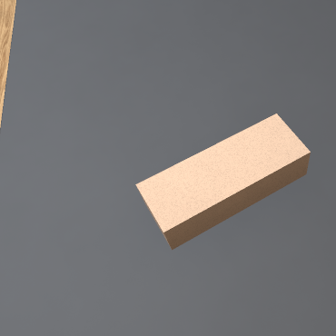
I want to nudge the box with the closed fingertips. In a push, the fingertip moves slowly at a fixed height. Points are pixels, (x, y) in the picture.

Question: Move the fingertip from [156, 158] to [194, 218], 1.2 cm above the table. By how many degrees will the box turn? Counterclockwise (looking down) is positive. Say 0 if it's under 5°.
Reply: 39
